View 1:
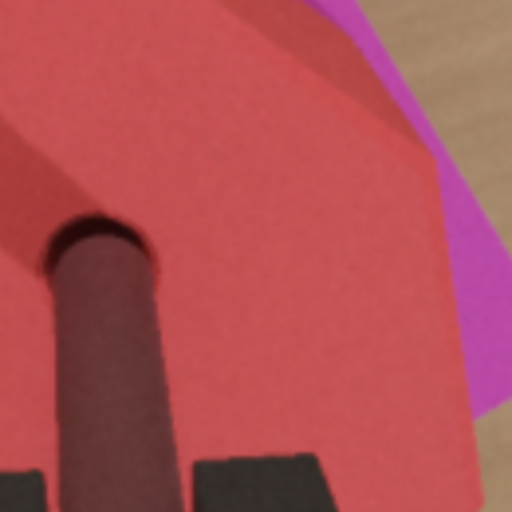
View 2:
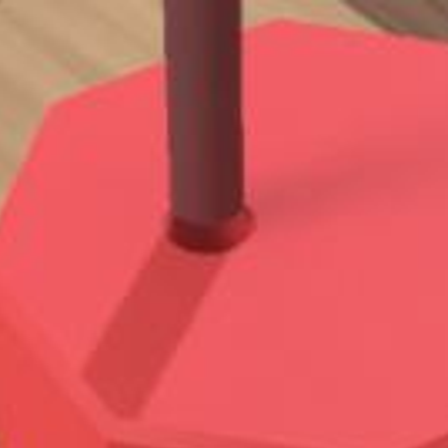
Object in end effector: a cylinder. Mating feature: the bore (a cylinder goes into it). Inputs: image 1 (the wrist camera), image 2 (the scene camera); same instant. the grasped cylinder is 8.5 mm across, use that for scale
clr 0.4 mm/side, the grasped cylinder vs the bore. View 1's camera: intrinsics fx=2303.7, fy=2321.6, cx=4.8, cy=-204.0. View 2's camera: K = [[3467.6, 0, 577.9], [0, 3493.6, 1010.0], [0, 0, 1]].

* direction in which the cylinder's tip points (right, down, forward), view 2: [-0.07, 0.60, 0.79]
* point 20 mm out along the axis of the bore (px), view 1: [111, 358]
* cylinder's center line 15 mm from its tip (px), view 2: [204, 93]
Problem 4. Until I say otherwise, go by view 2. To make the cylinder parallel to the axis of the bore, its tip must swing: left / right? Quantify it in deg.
2° right
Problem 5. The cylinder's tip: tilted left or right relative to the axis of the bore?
left
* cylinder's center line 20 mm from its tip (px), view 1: [111, 380]
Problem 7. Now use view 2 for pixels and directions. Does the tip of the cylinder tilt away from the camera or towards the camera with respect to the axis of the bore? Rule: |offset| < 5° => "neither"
neither
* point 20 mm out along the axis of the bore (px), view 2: [200, 80]
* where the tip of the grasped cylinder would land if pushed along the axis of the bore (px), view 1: [101, 271]
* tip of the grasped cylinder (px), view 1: [103, 284]
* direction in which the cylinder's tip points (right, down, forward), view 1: [0.01, -0.15, 0.99]
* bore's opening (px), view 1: [98, 272]
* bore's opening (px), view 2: [209, 223]
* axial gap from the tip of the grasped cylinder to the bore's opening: 3.2 mm
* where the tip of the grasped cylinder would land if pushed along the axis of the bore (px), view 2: [208, 222]
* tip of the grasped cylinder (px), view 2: [206, 200]
